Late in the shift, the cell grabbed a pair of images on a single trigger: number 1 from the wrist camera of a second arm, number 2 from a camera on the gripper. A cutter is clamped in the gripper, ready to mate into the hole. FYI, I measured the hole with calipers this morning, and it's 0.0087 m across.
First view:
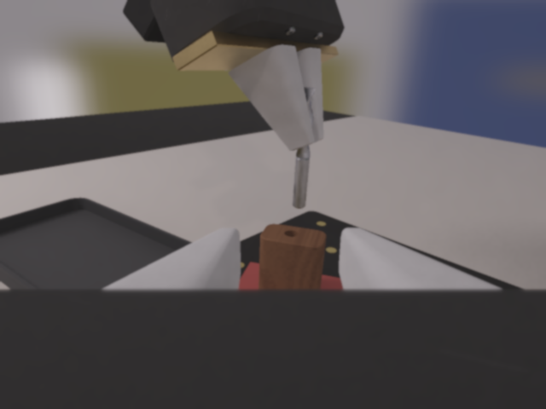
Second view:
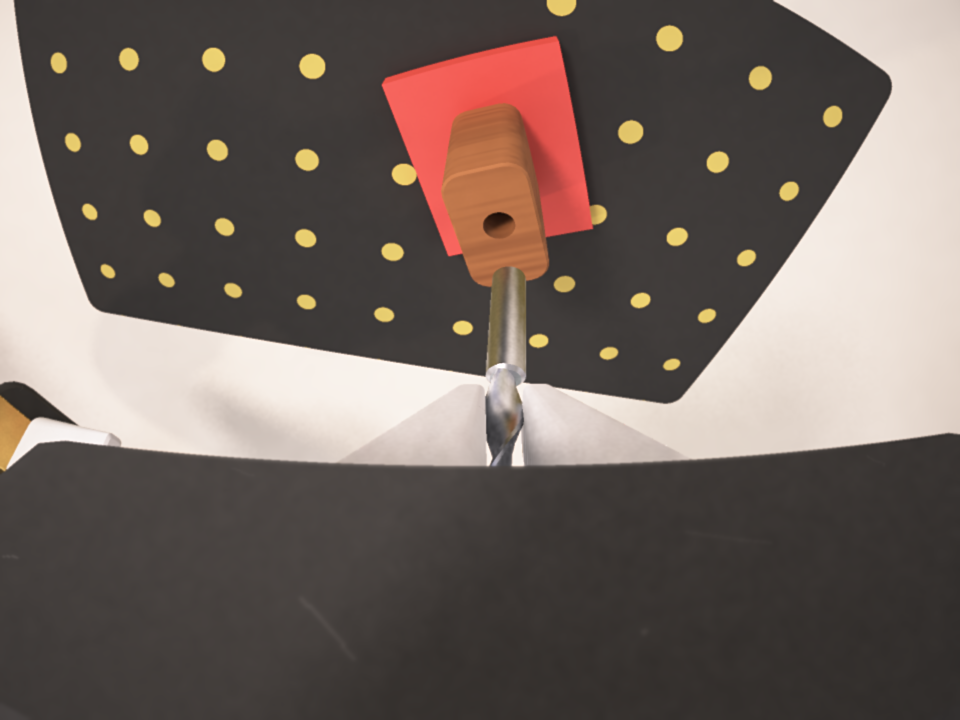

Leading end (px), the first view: (298,206)
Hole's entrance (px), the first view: (291,233)
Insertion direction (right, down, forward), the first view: [-0.05, 0.92, 0.39]
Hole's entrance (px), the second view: (499,225)
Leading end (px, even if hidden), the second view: (509,277)
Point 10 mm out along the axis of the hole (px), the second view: (499,247)
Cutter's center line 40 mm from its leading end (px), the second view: (504,415)
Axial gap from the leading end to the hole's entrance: 18.3 mm
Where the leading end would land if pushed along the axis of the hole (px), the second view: (507,233)
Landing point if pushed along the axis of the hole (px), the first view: (296,233)
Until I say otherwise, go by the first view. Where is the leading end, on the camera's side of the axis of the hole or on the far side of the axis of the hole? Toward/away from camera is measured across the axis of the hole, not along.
Far side
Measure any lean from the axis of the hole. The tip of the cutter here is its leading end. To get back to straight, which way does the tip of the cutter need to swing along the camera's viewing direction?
Toward the camera
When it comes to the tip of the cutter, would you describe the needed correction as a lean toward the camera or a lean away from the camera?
Toward
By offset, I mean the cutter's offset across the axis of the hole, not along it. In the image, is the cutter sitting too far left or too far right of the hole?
Right
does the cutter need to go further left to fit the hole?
yes
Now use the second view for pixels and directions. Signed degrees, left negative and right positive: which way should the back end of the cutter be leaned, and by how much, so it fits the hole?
+2°
